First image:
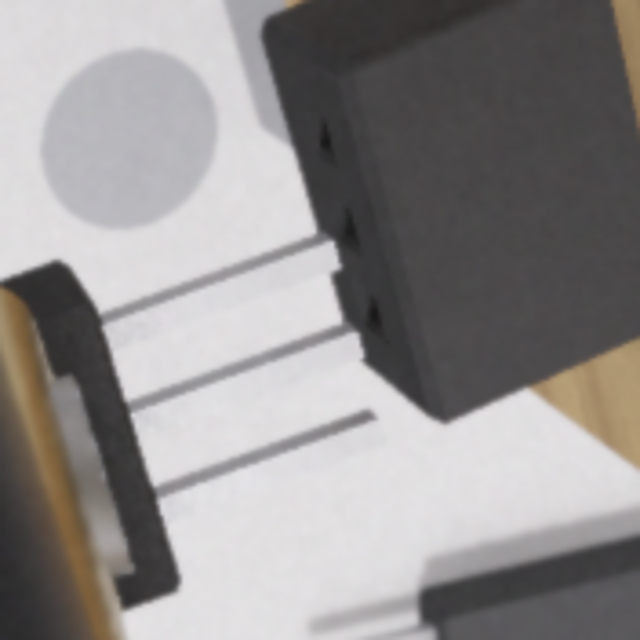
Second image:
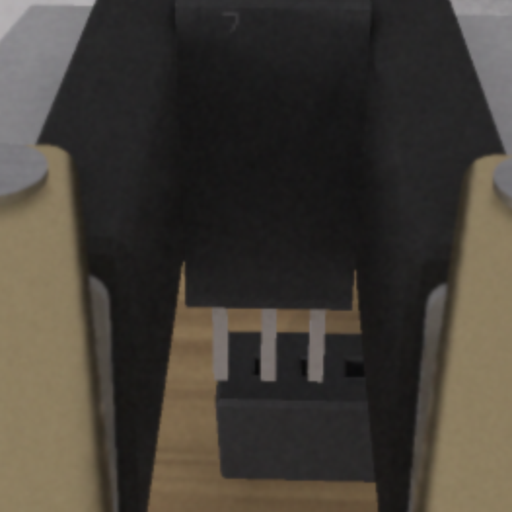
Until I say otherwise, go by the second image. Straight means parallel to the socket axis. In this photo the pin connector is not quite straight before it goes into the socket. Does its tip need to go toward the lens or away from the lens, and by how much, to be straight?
Away from the lens, 5°
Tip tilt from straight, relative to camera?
5° toward the camera.
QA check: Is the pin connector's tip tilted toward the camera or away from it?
The tip is tilted 5° toward the camera.
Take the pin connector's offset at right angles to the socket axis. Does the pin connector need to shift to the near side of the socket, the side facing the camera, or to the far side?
far
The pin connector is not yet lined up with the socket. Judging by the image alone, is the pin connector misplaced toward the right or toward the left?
Toward the left
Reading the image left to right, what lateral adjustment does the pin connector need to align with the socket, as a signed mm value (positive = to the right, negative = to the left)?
+3.2 mm
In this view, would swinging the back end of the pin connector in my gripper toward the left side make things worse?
No
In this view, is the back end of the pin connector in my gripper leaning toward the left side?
No
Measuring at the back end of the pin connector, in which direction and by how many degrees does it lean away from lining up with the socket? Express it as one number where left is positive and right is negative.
-2°
